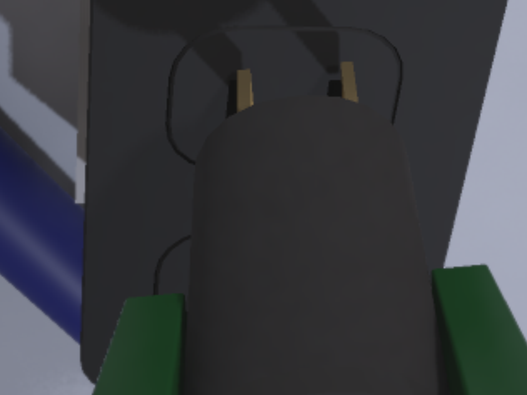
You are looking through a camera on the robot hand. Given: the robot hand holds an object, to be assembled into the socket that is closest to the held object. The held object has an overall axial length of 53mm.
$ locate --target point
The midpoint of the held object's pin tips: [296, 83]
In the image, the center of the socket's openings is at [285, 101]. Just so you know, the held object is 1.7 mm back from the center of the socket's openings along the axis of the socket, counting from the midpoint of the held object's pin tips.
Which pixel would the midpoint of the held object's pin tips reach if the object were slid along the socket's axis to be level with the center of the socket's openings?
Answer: [295, 75]
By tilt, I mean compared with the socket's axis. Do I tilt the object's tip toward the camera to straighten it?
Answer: Yes.
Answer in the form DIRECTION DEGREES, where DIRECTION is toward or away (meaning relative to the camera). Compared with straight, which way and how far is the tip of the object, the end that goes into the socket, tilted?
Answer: away 2
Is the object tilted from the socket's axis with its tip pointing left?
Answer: no
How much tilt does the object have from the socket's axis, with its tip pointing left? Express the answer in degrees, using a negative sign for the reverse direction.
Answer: -4
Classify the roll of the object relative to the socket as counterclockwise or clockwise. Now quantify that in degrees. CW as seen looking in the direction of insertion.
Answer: counterclockwise, 9°
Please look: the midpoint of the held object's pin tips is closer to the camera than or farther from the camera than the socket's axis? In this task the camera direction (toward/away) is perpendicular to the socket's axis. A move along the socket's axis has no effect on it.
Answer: closer
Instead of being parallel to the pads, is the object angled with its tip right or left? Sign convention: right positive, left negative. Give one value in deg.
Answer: 0
